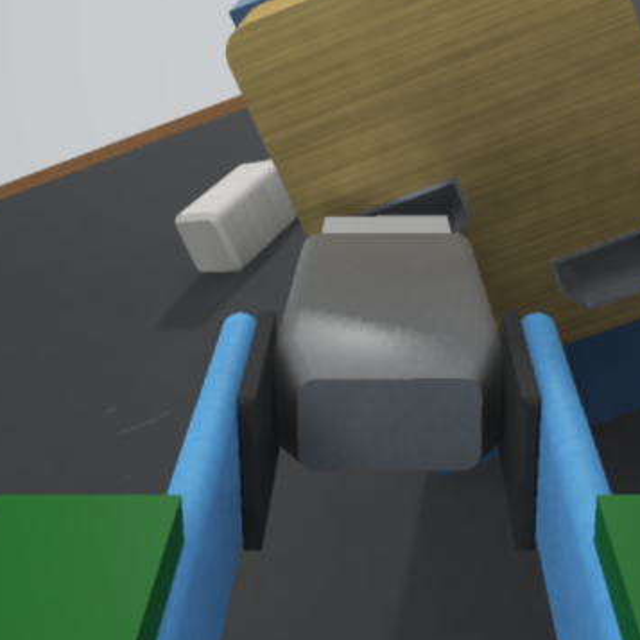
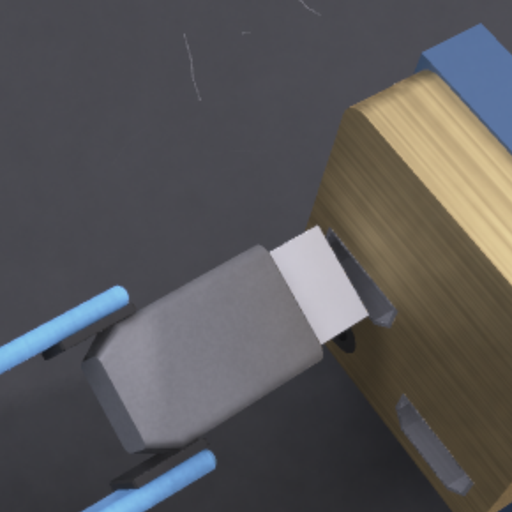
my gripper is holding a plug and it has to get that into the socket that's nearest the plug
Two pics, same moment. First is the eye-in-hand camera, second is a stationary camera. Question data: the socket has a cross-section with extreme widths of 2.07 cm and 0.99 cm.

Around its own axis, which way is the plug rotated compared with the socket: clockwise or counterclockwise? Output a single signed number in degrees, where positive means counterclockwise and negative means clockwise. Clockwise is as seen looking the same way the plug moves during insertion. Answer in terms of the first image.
-22
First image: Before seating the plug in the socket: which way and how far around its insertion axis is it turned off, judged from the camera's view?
clockwise 22°
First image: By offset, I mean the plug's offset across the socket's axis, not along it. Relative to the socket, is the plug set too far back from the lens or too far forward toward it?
Too far back from the lens, 1 mm.
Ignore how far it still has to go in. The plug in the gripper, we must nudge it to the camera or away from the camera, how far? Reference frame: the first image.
To the camera, 1 mm.
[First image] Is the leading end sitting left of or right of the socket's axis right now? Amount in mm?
left, 4 mm
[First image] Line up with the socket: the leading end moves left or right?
right
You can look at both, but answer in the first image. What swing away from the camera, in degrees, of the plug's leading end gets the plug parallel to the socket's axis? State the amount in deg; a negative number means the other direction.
-8
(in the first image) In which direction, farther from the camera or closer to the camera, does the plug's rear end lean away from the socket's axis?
closer
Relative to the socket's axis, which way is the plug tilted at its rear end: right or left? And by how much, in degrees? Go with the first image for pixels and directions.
right, 1°
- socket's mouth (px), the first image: (407, 228)
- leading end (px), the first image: (386, 243)
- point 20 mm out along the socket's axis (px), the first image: (410, 288)
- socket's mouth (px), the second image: (357, 282)
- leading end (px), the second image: (332, 274)
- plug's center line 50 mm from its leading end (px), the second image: (136, 390)
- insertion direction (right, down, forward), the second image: [0.84, -0.41, 0.35]
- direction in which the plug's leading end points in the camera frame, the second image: [0.79, -0.38, 0.48]
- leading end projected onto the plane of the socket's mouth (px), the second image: (346, 266)
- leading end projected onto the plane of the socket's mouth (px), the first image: (386, 233)
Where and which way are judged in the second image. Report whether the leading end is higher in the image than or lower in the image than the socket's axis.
higher
